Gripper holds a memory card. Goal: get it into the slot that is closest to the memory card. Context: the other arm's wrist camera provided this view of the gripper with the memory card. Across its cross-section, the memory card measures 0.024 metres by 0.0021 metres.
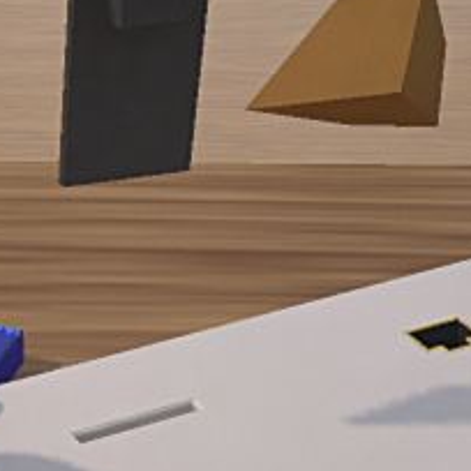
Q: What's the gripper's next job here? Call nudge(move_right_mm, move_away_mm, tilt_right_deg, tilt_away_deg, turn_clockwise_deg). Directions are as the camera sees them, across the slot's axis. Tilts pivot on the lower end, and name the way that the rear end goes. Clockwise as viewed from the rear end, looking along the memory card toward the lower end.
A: nudge(3.1, -6.5, -4, -4, 0)
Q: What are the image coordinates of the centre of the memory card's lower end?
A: [124, 177]
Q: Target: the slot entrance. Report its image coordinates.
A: [137, 420]
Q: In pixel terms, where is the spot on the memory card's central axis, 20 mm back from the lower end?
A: [134, 55]
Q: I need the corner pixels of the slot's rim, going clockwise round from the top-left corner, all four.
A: [74, 433], [192, 400], [199, 407], [81, 441]
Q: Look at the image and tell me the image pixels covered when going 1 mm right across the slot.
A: 5.4
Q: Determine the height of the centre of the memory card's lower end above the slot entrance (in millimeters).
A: 45 mm
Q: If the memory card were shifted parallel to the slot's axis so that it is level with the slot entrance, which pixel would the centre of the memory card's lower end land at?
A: [121, 401]
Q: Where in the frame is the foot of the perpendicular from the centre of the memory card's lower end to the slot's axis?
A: [143, 194]
